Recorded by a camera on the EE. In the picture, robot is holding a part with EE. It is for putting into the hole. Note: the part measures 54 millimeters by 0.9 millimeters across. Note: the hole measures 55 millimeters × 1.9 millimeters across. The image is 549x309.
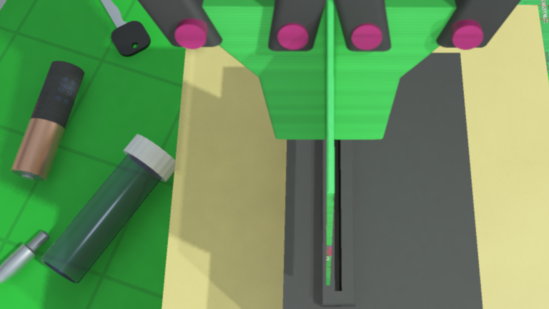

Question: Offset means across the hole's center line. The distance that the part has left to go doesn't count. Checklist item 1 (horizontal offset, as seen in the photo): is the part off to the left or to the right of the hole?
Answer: Left
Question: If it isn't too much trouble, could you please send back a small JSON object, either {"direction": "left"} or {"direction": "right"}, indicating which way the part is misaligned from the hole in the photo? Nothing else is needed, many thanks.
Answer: {"direction": "left"}
